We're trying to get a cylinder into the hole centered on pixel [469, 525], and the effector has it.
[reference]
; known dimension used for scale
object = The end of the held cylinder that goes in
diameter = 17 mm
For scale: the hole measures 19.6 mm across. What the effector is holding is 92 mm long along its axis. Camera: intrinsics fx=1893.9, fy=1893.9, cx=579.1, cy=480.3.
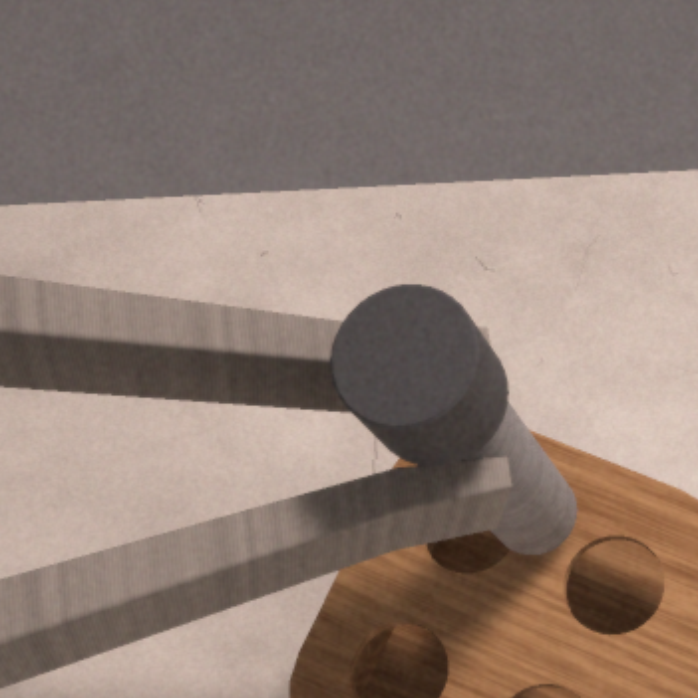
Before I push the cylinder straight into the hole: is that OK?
Not yet. Swing the cylinder's tail end 3° toward the top of the picture, pivoting on its tip. Shift the cylinder 13.8 mm to the left. Then guide it straight in.
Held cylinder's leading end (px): (533, 512)
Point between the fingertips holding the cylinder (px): (492, 429)
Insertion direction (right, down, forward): [0.18, 0.31, 0.94]
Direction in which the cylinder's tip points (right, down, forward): [0.18, 0.26, 0.95]
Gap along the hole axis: 4.9 mm
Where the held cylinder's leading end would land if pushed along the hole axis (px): (539, 519)
